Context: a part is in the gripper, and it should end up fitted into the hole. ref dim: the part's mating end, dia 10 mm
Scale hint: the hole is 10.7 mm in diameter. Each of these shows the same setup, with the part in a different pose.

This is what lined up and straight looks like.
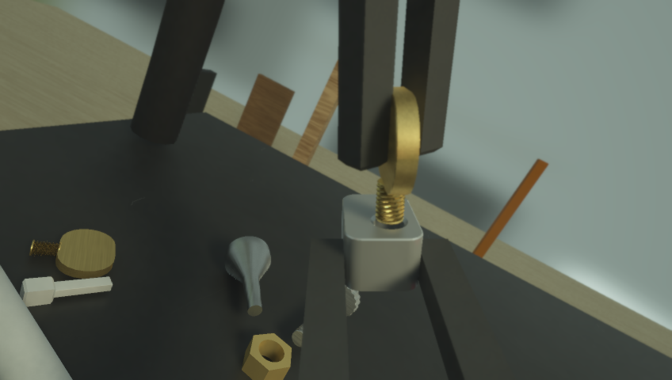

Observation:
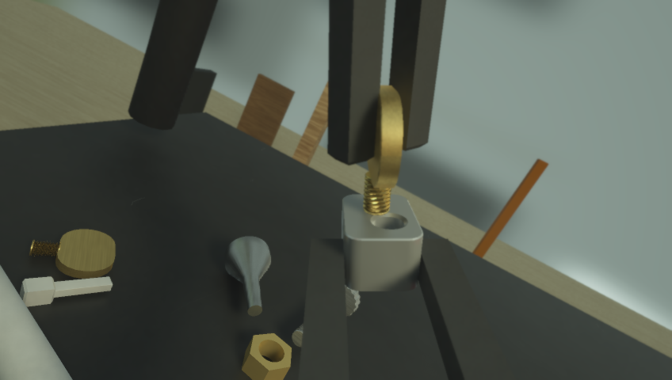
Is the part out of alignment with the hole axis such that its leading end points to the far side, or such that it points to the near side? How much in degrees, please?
2.1 degrees to the far side

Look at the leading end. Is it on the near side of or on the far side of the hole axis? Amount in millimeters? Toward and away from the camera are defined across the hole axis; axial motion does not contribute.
7.6 mm to the far side

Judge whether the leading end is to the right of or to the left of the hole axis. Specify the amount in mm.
4.8 mm left

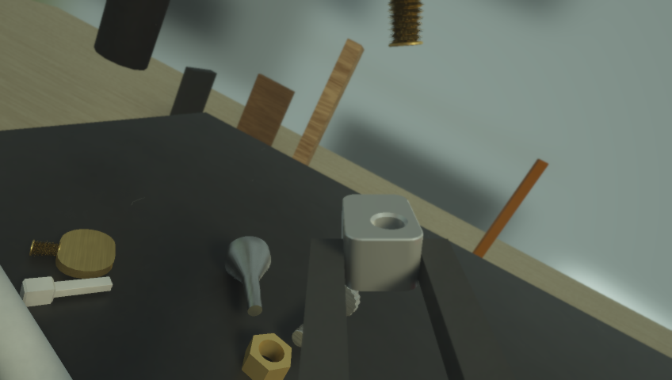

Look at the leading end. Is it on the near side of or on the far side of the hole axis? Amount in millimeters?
3.5 mm to the near side

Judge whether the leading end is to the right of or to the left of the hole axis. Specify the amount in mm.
1.4 mm right

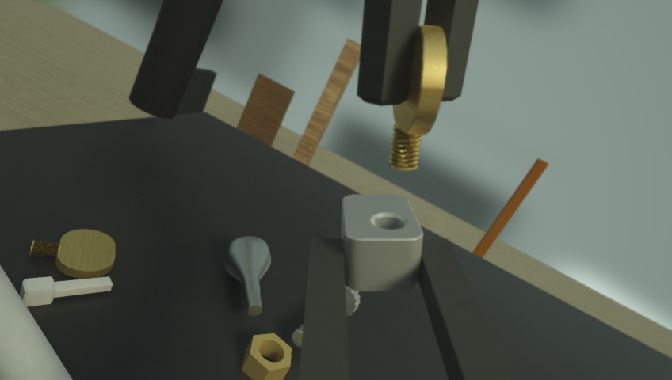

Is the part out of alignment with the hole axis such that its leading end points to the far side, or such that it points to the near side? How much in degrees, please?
0.7 degrees to the near side

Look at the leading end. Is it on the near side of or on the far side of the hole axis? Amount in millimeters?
5.4 mm to the far side

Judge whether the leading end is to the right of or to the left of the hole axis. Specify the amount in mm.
3.3 mm right

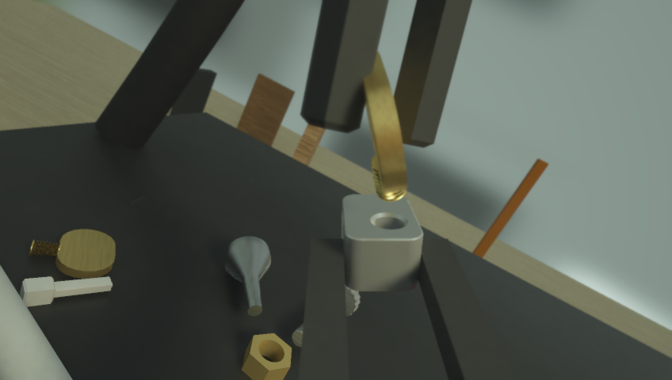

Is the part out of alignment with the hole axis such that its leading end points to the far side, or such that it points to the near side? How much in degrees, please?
24.1 degrees to the far side

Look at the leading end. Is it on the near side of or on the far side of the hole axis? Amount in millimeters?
2.1 mm to the near side

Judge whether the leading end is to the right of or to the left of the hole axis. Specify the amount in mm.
0.1 mm right

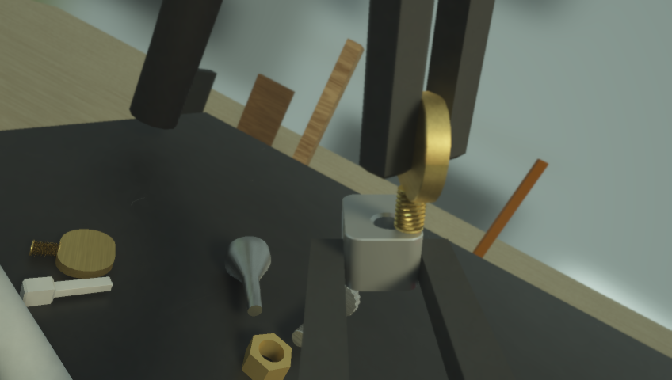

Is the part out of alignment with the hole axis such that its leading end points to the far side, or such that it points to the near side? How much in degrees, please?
1.8 degrees to the near side

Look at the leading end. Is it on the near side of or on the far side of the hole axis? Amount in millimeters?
4.5 mm to the near side

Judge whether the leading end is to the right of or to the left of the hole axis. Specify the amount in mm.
6.6 mm right

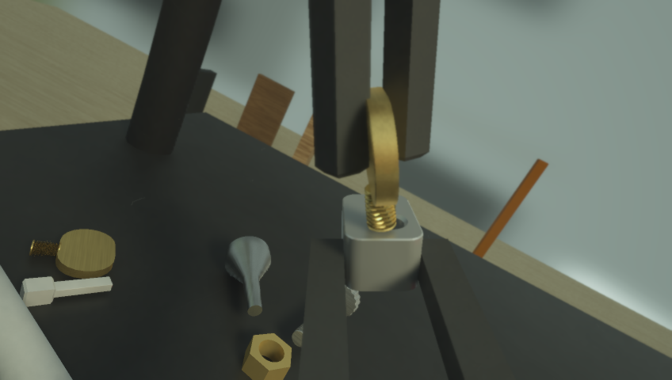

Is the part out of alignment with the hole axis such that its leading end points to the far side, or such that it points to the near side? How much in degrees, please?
5.2 degrees to the far side

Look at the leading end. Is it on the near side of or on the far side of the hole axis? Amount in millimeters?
5.8 mm to the near side

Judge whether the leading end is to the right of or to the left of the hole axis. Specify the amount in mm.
2.5 mm left

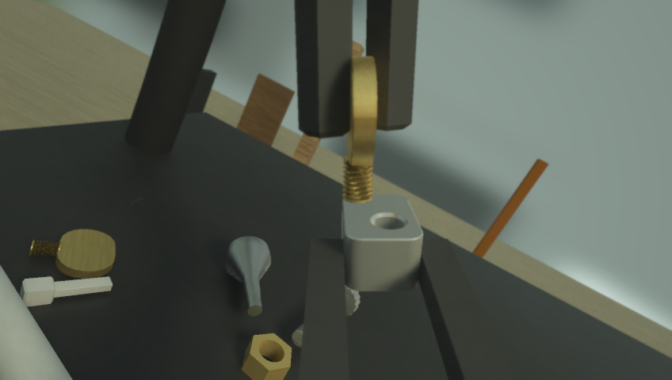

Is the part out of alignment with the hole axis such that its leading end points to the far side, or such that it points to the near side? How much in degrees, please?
5.7 degrees to the near side

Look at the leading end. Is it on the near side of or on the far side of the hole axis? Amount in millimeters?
5.1 mm to the near side

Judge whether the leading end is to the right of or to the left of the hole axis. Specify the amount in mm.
10.9 mm left
